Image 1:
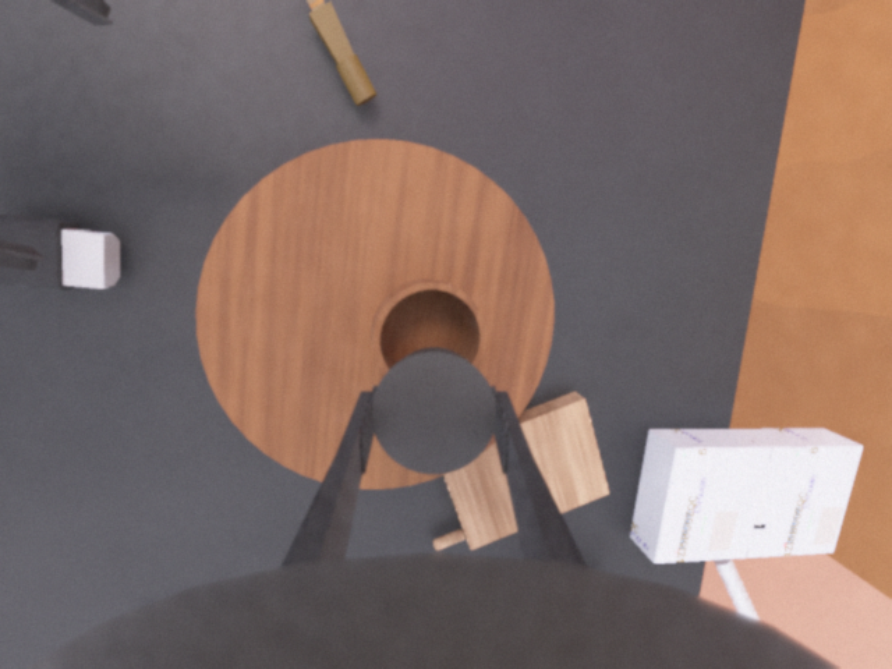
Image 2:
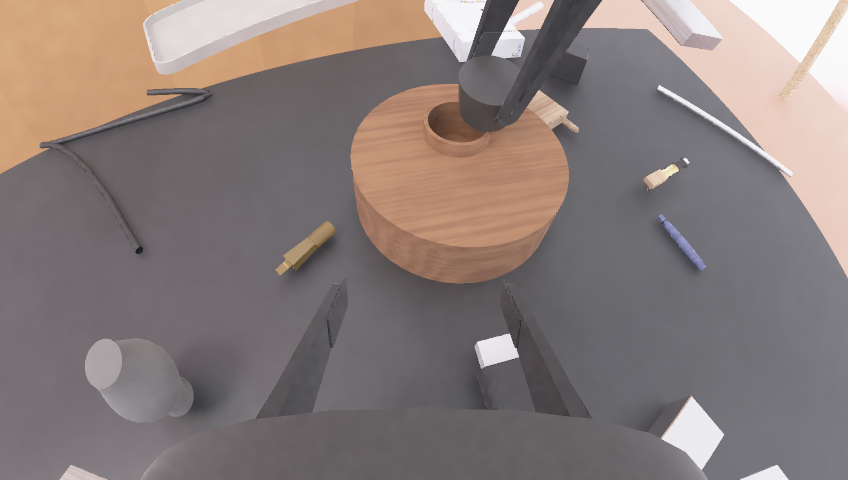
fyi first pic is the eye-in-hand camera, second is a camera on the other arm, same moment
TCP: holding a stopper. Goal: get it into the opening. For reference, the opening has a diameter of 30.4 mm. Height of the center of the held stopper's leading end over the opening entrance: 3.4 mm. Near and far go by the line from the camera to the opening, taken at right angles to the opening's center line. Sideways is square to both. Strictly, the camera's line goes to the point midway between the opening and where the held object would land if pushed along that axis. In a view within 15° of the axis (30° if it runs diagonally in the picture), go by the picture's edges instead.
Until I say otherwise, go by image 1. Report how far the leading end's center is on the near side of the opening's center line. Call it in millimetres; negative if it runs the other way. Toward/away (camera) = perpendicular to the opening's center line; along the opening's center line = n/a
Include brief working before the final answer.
Image 1: leading end at (434, 392), opening at (430, 339)
Image 2: leading end at (485, 110), opening at (458, 121)
Let g be the gap along the axis, d the offset away from image 1's camera, and s the offset to the right in image 1
s ≈ -7.3 mm
In image 1 it looks 13.2 mm out along the axis: 0.29 g + 0.95 d + 0.08 s = 13.2
In image 2 it looks 7.9 mm out along the axis: 0.75 g + 0.58 d + 0.33 s = 7.9
Solving: g = 3.3 mm, d = 13.5 mm
Final answer: -13.5
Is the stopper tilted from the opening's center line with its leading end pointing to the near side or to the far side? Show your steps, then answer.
Leading end at (434, 392)
20 mm back along its center line: (433, 410)
If it were straight, that would be at (447, 417)
The difference has a component of 13.0 px to the near side
At about 3.53 px/mm, that's 13.0 / 3.53 = 3.7 mm
Its rear end leans asin(3.7 / 20) = 11° that way, so its leading end points to the far side
Final answer: far side
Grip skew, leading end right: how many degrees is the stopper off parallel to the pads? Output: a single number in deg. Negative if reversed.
0
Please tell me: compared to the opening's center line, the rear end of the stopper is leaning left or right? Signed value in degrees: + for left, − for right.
+6
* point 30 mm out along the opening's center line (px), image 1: (451, 369)
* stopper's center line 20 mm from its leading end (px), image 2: (491, 84)
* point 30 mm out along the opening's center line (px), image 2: (465, 72)
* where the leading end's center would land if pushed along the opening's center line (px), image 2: (484, 115)
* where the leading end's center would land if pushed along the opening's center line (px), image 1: (432, 388)
